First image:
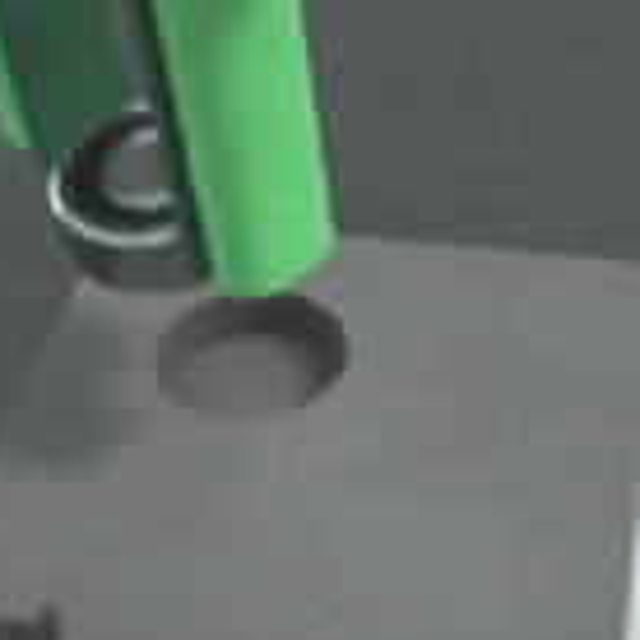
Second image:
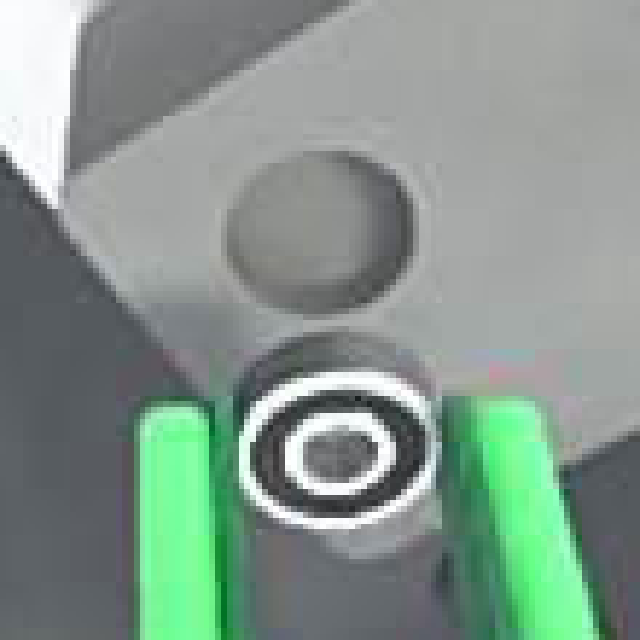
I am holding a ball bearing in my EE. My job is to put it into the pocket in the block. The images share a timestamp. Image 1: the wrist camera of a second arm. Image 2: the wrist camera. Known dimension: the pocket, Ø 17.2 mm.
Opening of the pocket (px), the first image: (250, 352)
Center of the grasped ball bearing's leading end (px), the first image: (172, 218)
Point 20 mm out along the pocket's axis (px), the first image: (227, 164)
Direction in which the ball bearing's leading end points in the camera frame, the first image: [0.12, 0.67, 0.73]
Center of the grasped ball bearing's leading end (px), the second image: (332, 409)
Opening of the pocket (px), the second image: (321, 236)
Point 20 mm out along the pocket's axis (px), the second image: (339, 365)
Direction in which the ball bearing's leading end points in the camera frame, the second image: [-0.02, -0.65, 0.76]
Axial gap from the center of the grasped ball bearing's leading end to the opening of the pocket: 18 mm
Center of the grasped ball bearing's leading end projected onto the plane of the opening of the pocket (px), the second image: (317, 292)
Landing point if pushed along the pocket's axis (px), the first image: (197, 386)

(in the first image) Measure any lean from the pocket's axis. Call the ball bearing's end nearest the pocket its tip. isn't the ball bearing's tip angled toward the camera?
no

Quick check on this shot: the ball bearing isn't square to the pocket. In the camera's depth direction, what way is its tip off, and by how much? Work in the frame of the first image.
Away from the camera, 4°

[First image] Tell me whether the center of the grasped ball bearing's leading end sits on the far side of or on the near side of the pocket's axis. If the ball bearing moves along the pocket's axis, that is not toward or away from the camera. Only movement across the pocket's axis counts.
Near side

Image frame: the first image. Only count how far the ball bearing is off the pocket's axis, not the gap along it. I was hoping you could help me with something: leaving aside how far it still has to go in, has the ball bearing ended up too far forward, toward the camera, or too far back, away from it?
forward

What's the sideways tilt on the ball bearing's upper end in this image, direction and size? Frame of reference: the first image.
Left, 4°

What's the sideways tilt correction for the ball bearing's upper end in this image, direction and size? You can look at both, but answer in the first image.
Right, 4°

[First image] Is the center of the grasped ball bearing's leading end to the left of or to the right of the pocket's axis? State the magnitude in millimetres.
5 mm left

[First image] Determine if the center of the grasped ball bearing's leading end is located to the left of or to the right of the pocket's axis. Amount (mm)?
5 mm left

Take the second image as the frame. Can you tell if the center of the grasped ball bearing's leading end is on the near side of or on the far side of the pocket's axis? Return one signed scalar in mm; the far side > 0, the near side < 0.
+6

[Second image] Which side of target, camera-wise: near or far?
Far.
